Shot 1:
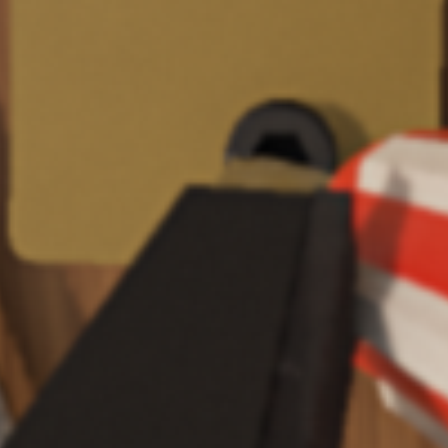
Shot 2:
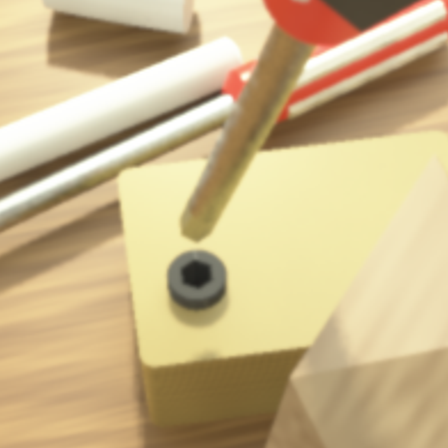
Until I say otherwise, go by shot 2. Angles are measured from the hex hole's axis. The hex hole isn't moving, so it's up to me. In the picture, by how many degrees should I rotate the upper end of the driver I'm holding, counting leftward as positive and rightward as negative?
12.1°
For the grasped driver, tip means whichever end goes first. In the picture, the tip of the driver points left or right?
left
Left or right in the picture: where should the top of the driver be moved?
Left
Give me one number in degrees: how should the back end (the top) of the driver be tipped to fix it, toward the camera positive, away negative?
-12.6°
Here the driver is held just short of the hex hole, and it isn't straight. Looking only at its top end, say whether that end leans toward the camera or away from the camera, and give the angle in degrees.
Toward the camera, 12.6°
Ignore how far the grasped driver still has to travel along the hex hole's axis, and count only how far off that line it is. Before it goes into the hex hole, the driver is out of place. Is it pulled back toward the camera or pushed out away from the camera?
Pushed out
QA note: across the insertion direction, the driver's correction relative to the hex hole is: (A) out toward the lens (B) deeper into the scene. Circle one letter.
A
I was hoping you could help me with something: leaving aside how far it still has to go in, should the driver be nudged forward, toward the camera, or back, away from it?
forward
